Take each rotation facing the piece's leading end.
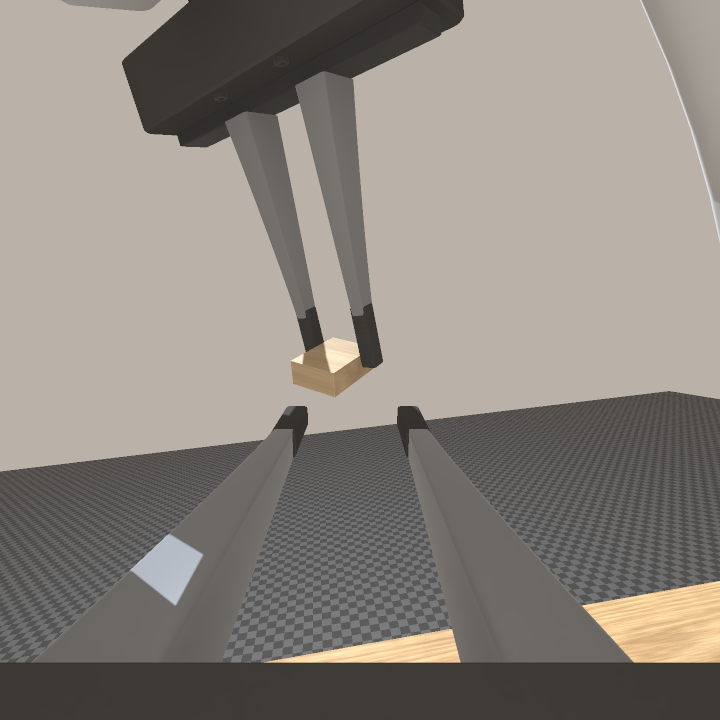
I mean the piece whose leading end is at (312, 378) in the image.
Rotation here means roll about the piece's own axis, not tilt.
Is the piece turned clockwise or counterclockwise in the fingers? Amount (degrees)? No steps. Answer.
Clockwise, 12 degrees
